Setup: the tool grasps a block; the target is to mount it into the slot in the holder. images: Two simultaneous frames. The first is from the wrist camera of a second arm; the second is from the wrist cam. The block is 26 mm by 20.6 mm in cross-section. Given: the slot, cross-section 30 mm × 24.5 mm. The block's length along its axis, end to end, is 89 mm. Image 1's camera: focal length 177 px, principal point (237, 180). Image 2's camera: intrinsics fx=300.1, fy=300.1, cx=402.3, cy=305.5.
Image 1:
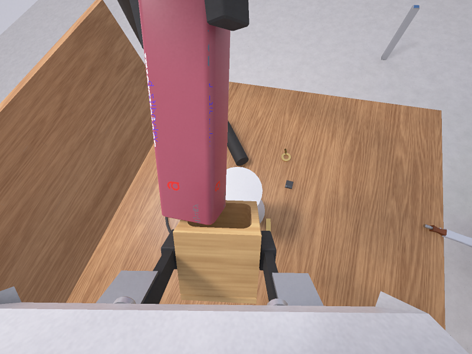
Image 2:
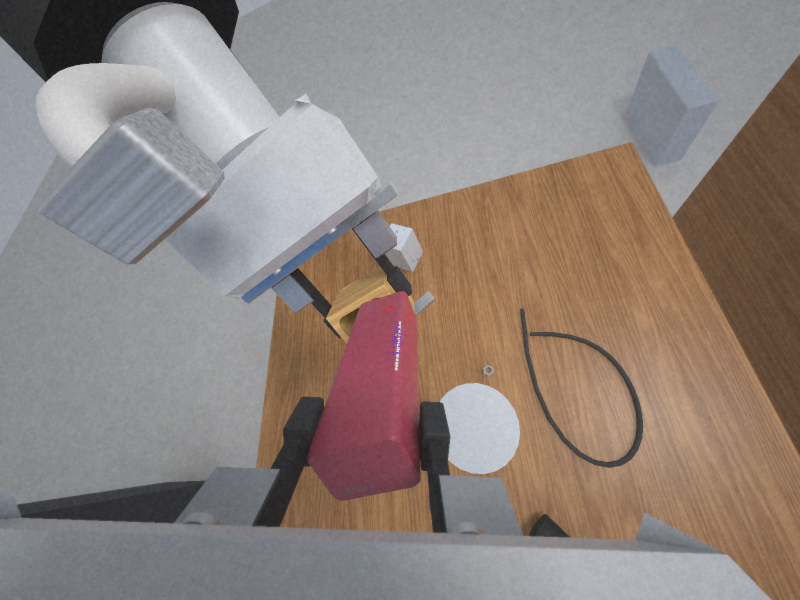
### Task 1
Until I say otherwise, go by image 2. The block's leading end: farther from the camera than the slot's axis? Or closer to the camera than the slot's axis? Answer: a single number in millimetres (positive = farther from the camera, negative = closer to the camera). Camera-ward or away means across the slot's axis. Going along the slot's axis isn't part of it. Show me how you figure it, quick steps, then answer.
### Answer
Image 2: tip at (388, 313), slot at (371, 325)
Image 1: tip at (195, 210), slot at (221, 213)
Let g be the gap along the axis, d the offset away from image 2's camera, and s the offset to the right in image 2
s ≈ 8.3 mm
In image 2 it looks -7.8 mm out along the axis: 0.5 g + 0.87 d - 0.04 s = -7.8
In image 1 it looks 1.8 mm out along the axis: 0.87 g + 0.33 d + 0.38 s = 1.8
Solving: g = 2.2 mm, d = -9.8 mm
=> -9.8
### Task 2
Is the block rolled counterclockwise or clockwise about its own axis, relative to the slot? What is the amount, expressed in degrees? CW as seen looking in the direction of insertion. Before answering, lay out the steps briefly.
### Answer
Across its tip, its midline runs from (367, 320) to (410, 306)
Matched to the slot, that would run from (369, 323) to (408, 302)
So it's rolled about 12° clockwise
=> 12° clockwise
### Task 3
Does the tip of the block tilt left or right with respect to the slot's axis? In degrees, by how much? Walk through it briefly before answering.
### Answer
Tip at (388, 313)
50 mm back along its center line: (378, 375)
If it were straight, that would be at (382, 374)
The difference has a component of 3.0 px left
At about 2.66 px/mm, that's 3.0 / 2.66 = 1.1 mm
Its tail end leans asin(1.1 / 50) = 1° that way, so its tip points right
=> 1° right
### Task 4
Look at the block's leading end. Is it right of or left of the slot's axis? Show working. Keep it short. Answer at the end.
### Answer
Tip at (388, 313), slot at (371, 325)
Gap along the axis ≈ 2.1 mm
Pushed straight in, it lands at (388, 311)
Its miss has a component of 15.4 px right
Scale that way ≈ 1.86 px/mm
Offset = 15.4 / 1.86 = 8.3 mm
=> right
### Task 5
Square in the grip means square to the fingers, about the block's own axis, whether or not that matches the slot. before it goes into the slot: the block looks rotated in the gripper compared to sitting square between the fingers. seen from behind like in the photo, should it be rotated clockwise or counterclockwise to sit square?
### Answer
clockwise
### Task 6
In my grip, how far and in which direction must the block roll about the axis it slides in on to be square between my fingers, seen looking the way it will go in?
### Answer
22° clockwise
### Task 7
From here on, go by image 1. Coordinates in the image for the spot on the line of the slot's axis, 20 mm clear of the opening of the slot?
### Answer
(221, 176)
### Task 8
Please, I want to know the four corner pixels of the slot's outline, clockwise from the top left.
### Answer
(198, 201), (250, 203), (252, 229), (184, 226)
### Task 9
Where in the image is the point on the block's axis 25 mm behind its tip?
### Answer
(193, 161)
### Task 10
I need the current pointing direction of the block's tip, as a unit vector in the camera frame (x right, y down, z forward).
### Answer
[-0.05, 0.94, 0.34]
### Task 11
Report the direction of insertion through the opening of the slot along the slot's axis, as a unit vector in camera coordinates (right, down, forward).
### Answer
[-0.02, 0.94, 0.33]
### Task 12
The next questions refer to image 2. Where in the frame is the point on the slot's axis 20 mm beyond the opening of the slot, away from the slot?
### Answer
(367, 345)
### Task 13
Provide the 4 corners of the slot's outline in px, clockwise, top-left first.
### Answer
(335, 321), (381, 294), (406, 329), (361, 353)
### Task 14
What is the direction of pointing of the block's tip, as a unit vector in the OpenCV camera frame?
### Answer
[0.03, -0.44, 0.90]
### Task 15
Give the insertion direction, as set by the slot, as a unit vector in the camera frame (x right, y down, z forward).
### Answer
[0.01, -0.43, 0.90]
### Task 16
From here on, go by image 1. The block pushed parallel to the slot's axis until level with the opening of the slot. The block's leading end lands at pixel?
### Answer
(195, 214)
